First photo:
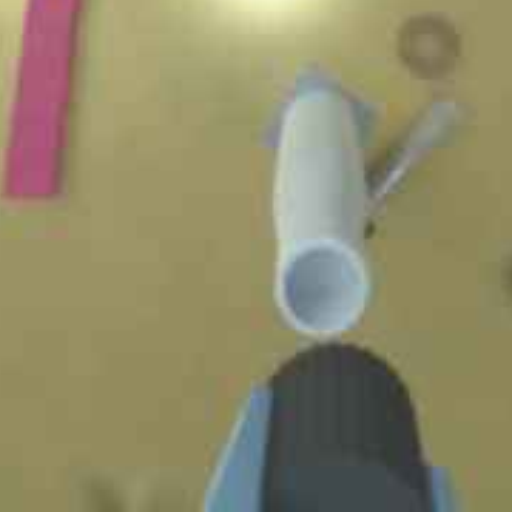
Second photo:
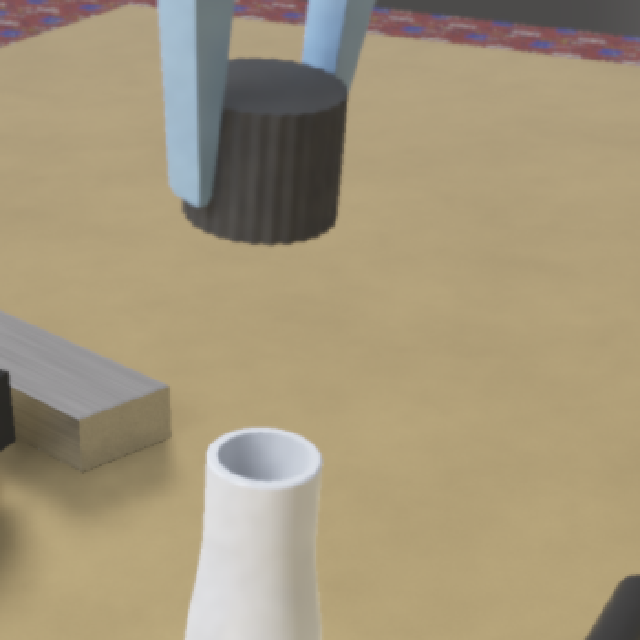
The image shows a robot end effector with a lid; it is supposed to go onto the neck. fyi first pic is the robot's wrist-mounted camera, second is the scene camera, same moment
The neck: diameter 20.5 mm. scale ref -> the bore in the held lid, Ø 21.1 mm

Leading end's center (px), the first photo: [334, 427]
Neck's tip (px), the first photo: [322, 288]
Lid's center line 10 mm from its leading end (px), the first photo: [336, 483]
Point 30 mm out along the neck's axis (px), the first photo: [324, 385]
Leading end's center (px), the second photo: [259, 211]
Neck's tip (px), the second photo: [264, 456]
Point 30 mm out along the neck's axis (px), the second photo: [273, 301]
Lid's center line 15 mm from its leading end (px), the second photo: [265, 123]
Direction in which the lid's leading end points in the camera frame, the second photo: [-0.07, 0.82, 0.56]
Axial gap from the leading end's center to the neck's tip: 4.47 cm
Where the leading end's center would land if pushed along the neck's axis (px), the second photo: [247, 448]
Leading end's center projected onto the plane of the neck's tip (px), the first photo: [328, 270]

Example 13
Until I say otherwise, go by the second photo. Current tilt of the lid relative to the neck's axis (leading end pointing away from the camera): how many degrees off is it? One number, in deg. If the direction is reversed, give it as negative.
+1

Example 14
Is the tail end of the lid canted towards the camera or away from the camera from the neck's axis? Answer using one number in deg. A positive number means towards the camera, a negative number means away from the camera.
+1

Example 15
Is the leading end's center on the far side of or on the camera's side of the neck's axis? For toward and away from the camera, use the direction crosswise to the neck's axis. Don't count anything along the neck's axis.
Far side
